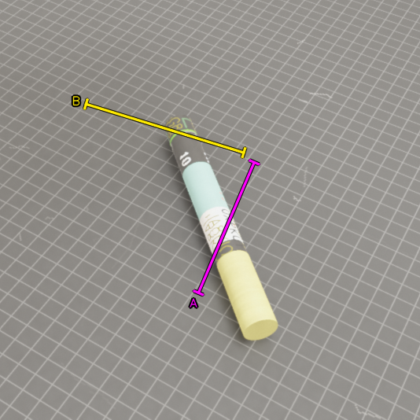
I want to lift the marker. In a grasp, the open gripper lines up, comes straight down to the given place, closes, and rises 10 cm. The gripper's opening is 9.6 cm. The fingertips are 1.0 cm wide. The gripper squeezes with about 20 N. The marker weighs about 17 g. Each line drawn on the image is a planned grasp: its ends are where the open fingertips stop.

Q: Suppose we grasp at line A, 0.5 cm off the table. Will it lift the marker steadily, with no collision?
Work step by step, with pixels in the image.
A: Open fingertips: (198, 292) and (254, 162)
Way in: clear.
The fingers overlap it by 1.1 cm from their tips.
Width at the pads: 3.8 cm
Once gripped, the pads press on it head-on.
Weight: about 17 g
Center of mass: (214, 216), 1.4 cm horizontally from the middle of where it's gripped
The pads can hold that.
Answer: Yes.
